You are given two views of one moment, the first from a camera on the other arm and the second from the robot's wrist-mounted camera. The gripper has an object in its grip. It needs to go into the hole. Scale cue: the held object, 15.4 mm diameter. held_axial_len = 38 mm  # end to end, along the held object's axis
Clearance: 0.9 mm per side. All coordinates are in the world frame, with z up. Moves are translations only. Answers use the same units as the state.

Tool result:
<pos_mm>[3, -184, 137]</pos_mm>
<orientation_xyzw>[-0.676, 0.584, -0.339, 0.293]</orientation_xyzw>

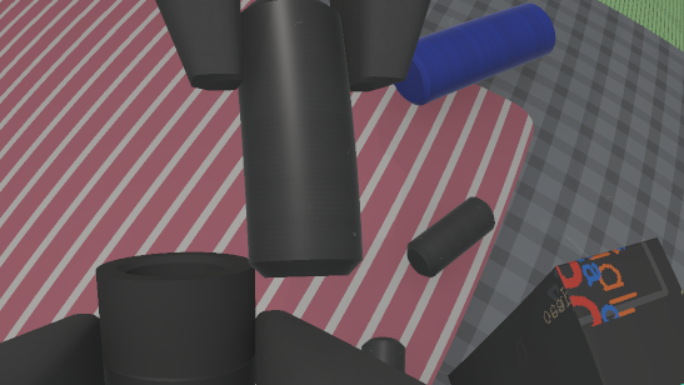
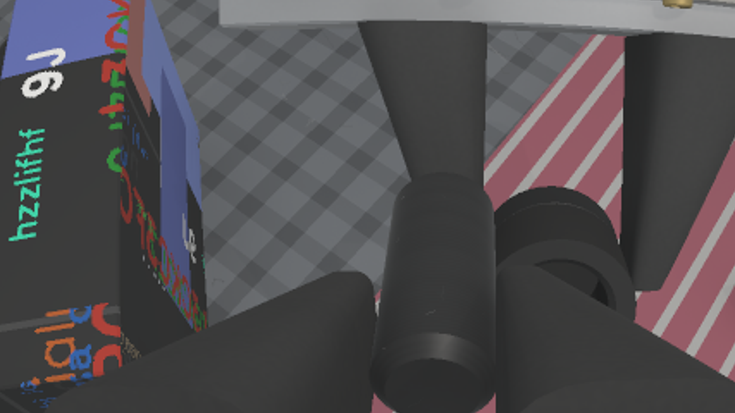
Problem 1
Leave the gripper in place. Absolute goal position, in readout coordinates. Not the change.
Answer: [3, -184, 137]
